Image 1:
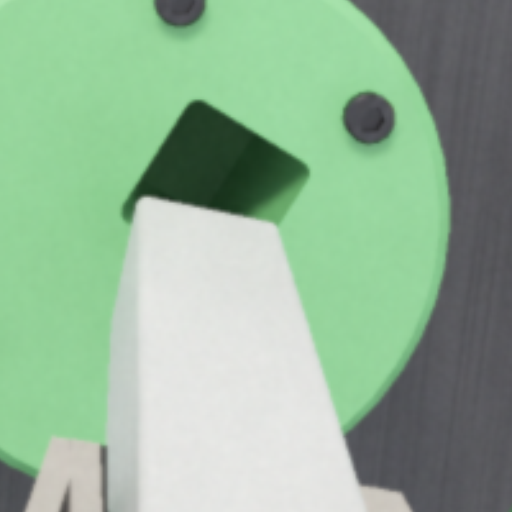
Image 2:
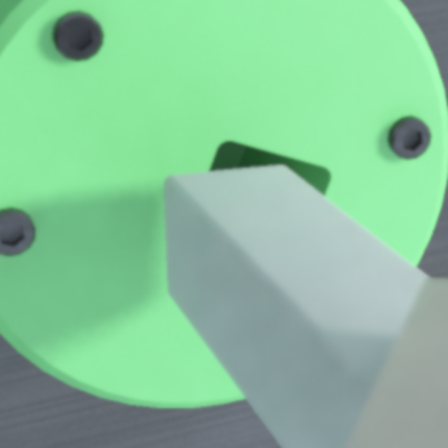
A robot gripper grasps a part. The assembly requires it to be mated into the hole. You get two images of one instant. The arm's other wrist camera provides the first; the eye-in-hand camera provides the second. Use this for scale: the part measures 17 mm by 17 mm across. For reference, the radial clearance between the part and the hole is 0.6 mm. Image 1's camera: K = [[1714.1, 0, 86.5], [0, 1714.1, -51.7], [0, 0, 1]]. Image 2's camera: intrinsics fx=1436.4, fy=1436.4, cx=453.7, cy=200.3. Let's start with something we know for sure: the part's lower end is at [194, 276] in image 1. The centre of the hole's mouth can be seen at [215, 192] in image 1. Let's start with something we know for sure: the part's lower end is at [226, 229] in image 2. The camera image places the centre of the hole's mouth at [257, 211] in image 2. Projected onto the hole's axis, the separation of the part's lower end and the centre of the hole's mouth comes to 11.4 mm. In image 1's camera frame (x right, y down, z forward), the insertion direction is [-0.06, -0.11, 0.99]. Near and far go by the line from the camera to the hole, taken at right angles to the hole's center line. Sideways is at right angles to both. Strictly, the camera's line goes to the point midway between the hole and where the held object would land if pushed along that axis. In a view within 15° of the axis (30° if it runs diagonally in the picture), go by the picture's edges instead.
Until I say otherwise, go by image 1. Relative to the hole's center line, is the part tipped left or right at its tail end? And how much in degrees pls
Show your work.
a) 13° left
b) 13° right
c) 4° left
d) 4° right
Tip at [194, 276]
50 mm back along its center line: [213, 439]
If it were straight, that would be at [262, 444]
The difference has a component of 42.5 px left
At about 11.22 px/mm, that's 42.5 / 11.22 = 3.8 mm
Its tail end leans asin(3.8 / 50) = 4° that way, so its tip points right
=> c
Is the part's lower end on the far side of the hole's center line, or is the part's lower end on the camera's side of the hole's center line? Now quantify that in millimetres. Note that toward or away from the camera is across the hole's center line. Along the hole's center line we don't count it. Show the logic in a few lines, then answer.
Image 1: tip at [194, 276], hole at [215, 192]
Image 2: tip at [226, 229], hole at [257, 211]
Let g be the gap along the axis, d the offset away from image 1's camera, and s the offset to the right in image 1
s ≈ -6.7 mm
In image 1 it looks 7.4 mm out along the axis: 0.28 g + 0.96 d + 0.05 s = 7.4
In image 2 it looks -0.9 mm out along the axis: 0.45 g - 0.02 d + 0.89 s = -0.9
Solving: g = 11.5 mm, d = 4.7 mm
=> 4.7 mm to the far side
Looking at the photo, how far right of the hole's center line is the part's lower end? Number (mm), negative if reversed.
-6.7
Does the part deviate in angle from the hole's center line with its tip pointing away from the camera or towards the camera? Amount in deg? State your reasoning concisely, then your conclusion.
Tip at [194, 276]
50 mm back along its center line: [213, 439]
If it were straight, that would be at [262, 444]
The difference has a component of 24.0 px towards the camera
At about 10.71 px/mm, that's 24.0 / 10.71 = 2.2 mm
Its tail end leans asin(2.2 / 50) = 3° that way, so its tip points away from the camera
=> 3° away
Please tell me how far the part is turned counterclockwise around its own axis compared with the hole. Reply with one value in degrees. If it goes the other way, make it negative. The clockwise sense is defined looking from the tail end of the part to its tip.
21
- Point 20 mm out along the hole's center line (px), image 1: [239, 237]
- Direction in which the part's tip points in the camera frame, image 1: [0.03, -0.10, 0.99]
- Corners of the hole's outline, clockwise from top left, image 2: [221, 137], [335, 169], [291, 282], [177, 255]
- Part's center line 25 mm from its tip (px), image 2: [282, 286]
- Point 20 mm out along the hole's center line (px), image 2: [302, 264]
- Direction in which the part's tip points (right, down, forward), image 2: [-0.41, -0.25, 0.88]
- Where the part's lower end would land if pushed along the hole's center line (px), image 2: [204, 200]
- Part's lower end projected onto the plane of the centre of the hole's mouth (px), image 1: [182, 249]
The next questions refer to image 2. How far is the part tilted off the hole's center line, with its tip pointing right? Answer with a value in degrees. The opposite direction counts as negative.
0
